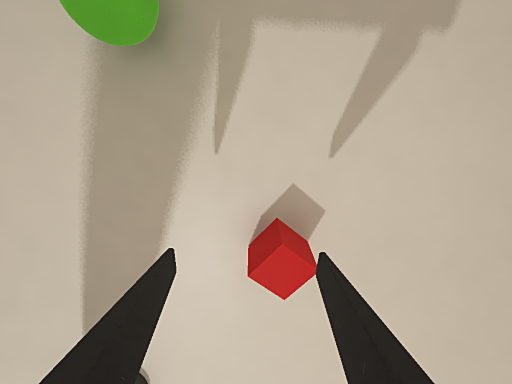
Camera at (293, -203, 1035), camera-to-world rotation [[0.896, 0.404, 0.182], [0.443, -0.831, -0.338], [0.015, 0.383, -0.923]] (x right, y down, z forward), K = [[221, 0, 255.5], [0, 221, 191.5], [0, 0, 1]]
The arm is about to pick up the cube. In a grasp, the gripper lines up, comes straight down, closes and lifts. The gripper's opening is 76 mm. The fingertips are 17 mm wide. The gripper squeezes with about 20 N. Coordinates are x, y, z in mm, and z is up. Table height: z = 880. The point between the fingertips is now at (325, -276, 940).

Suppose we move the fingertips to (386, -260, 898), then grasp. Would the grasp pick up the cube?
No.

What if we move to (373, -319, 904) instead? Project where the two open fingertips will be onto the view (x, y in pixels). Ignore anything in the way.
(231, 290) and (326, 291)

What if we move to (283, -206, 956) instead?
(99, 88) and (334, 99)

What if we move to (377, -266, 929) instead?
(269, 265) and (392, 268)

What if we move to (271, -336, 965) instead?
(6, 347) and (169, 349)
